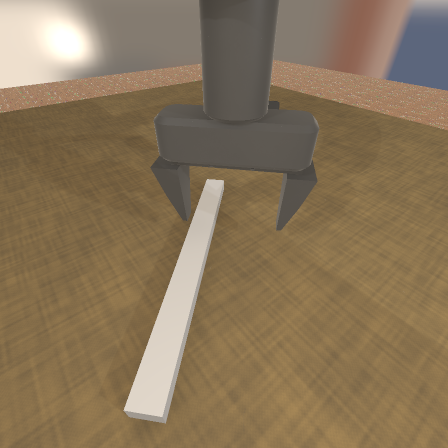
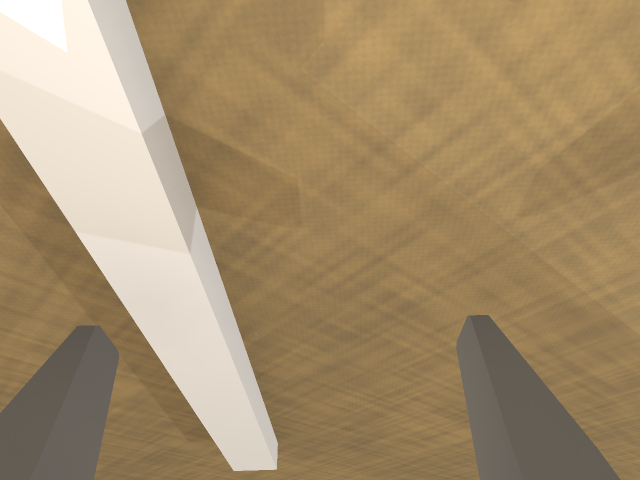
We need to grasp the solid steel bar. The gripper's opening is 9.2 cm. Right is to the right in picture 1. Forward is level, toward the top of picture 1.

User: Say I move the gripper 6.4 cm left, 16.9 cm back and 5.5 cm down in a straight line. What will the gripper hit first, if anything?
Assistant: The table
